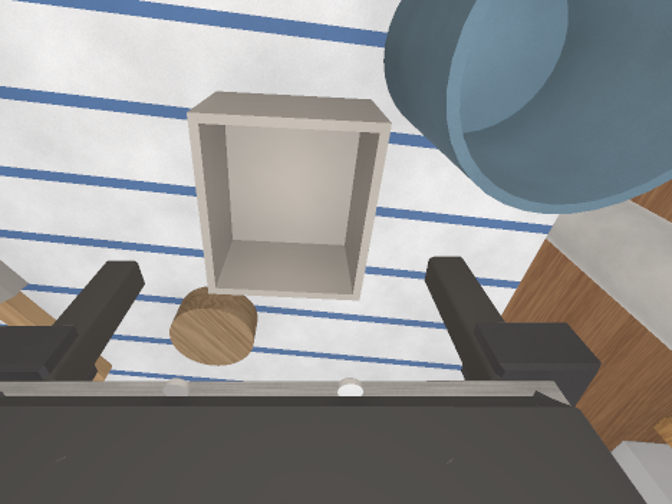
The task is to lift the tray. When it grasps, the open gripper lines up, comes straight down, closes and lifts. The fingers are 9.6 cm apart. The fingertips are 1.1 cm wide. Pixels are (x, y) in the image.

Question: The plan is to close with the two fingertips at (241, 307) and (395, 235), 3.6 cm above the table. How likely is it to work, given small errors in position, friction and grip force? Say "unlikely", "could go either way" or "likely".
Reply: unlikely
